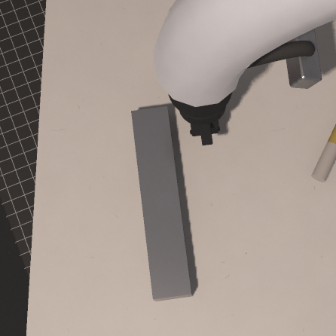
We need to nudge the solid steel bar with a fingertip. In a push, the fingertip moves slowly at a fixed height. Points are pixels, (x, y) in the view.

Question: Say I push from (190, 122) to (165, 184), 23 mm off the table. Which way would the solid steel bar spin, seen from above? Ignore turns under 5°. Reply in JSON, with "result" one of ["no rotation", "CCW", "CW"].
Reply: {"result": "CCW"}
